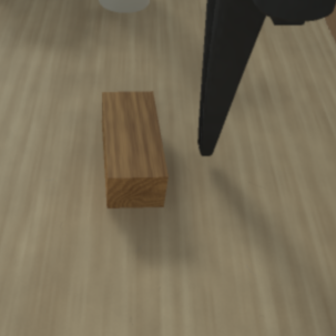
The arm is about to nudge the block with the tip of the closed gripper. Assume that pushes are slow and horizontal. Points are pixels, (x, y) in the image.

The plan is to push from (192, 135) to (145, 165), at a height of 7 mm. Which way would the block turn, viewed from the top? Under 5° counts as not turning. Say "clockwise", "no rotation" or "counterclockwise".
clockwise
